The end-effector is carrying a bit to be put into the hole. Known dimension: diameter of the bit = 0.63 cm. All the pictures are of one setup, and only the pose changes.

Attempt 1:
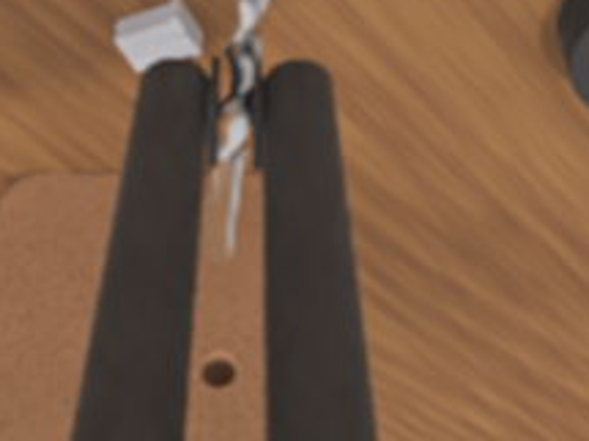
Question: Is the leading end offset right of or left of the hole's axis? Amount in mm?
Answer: 0 mm

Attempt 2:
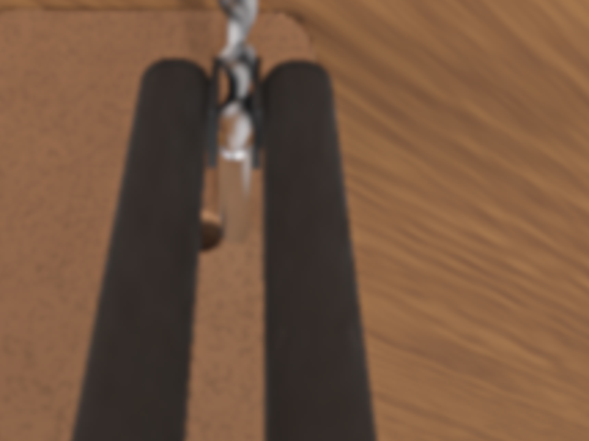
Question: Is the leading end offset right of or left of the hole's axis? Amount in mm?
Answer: Right, 7 mm

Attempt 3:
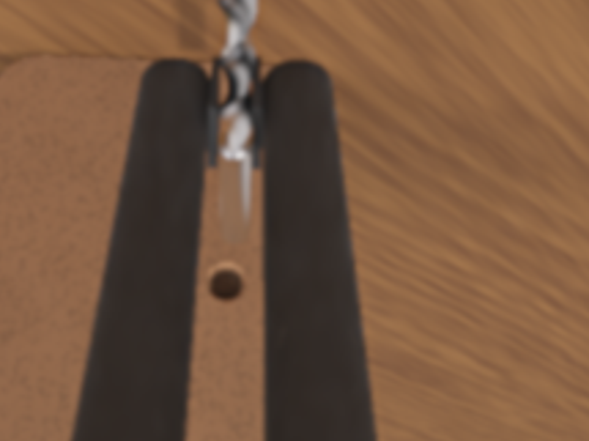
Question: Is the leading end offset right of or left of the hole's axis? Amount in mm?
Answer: 0 mm

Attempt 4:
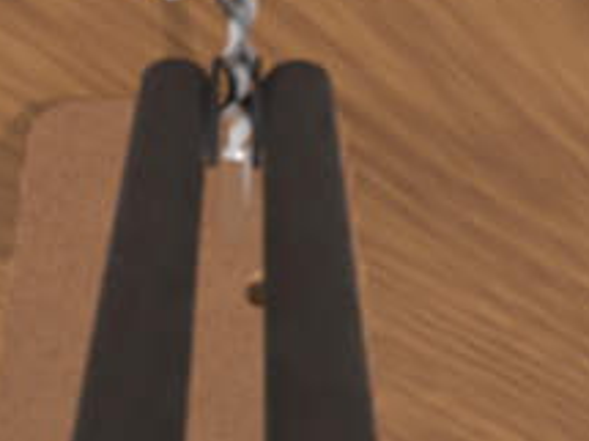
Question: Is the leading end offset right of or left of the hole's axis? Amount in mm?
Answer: Left, 6 mm

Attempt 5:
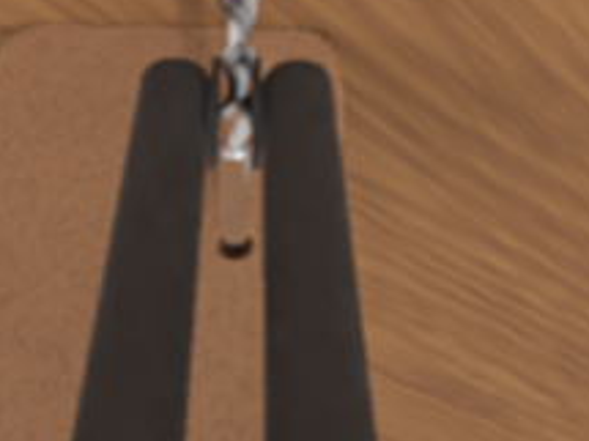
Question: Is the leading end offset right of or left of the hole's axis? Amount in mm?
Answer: 0 mm

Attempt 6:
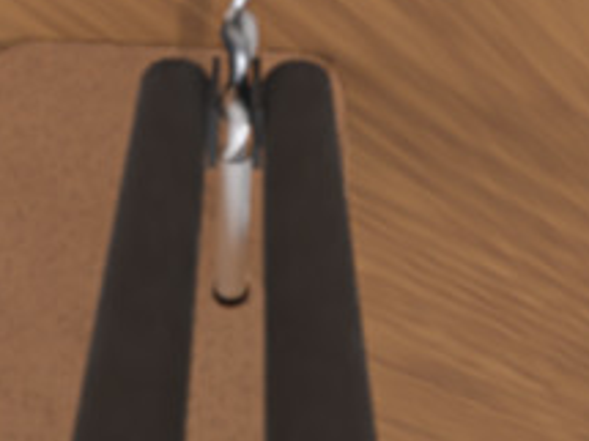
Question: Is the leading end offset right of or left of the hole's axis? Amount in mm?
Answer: 0 mm

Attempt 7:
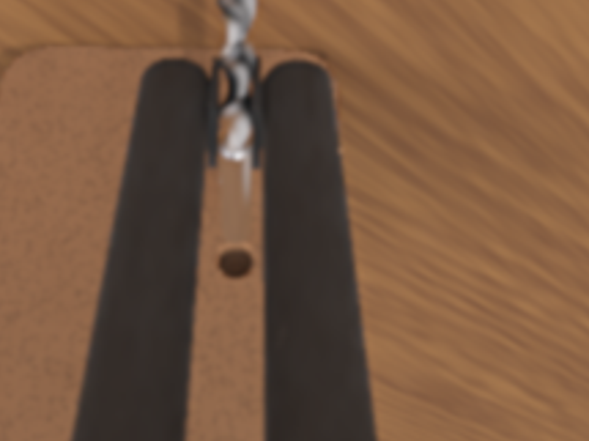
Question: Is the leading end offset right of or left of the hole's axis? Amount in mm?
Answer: 0 mm

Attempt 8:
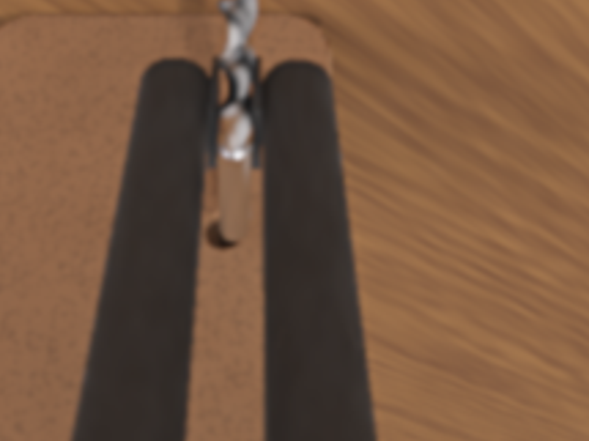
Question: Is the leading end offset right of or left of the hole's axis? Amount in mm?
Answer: Right, 2 mm
